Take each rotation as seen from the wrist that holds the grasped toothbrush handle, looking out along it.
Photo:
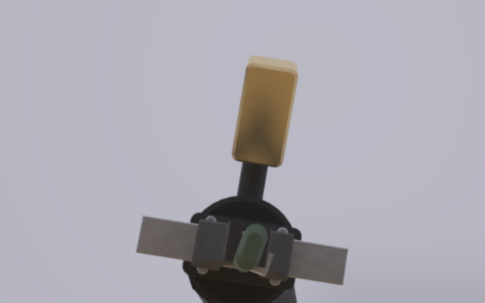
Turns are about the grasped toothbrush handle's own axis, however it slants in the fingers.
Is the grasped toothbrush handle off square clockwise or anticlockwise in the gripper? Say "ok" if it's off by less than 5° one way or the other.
anticlockwise
